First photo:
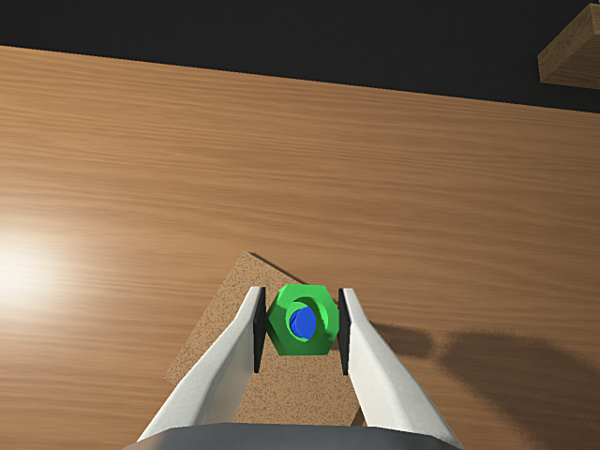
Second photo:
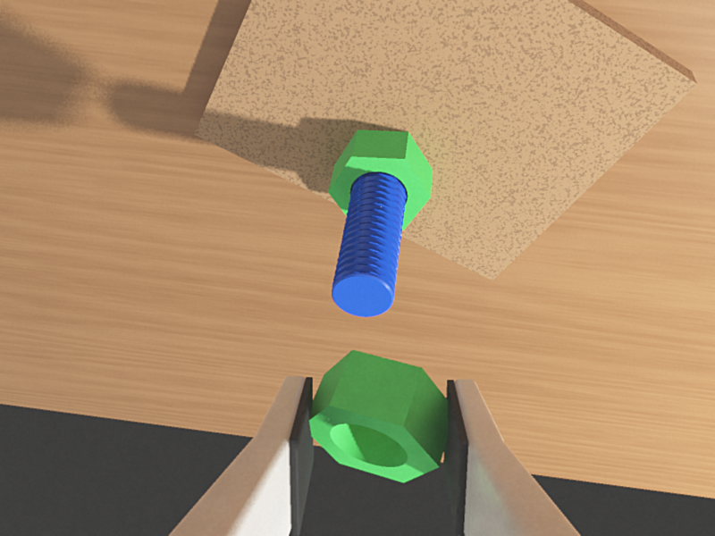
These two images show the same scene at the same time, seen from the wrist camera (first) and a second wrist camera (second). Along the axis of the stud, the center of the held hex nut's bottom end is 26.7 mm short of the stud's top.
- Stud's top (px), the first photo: [311, 322]
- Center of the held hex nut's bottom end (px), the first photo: [296, 322]
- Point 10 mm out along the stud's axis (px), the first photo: [313, 322]
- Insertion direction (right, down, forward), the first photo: [-0.07, 0.25, 0.96]
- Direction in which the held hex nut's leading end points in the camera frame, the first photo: [-0.28, 0.33, 0.90]
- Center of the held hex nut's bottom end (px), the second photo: [388, 390]
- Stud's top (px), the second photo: [362, 297]
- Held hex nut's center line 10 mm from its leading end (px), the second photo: [374, 430]
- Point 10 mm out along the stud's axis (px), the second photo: [357, 328]
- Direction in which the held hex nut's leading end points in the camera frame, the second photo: [0.32, -0.73, 0.60]
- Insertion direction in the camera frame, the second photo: [0.12, -0.70, 0.70]
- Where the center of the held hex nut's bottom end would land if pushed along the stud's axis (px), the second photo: [398, 299]
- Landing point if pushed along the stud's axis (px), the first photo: [292, 322]
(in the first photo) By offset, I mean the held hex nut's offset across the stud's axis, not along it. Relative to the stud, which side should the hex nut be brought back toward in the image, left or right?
Right
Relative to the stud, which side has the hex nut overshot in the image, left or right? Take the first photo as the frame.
Left
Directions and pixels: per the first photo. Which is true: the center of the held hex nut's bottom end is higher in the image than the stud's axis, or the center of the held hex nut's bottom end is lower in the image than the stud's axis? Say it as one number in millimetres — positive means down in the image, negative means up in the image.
0
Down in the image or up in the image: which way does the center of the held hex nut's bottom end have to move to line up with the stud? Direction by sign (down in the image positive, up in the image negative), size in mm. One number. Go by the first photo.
0
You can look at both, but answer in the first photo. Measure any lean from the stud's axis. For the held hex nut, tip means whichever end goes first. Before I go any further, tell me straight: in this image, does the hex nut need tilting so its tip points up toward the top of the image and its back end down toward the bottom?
Yes
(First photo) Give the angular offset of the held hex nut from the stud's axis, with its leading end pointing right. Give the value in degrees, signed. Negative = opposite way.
-12.2
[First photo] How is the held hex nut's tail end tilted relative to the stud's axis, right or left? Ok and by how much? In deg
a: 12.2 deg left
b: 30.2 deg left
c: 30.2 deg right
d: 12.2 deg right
d
